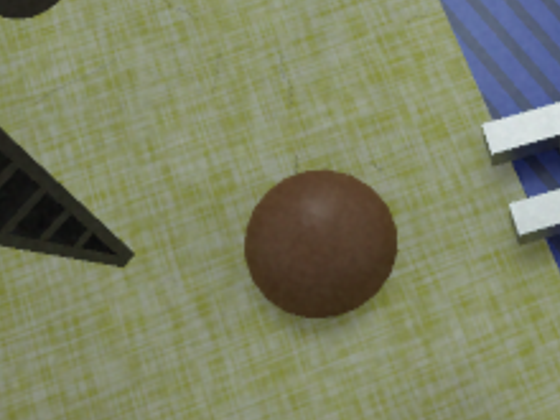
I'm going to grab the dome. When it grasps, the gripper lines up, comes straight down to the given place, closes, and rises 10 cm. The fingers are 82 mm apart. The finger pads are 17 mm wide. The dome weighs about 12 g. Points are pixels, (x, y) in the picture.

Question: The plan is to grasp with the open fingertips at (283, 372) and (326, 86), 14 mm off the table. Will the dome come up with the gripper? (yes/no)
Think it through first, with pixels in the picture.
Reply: Way in: clear.
The fingers overlap it by 7 mm from their tips.
They meet a corner or a slope.
That's too steep for friction to hold.
Answer: no
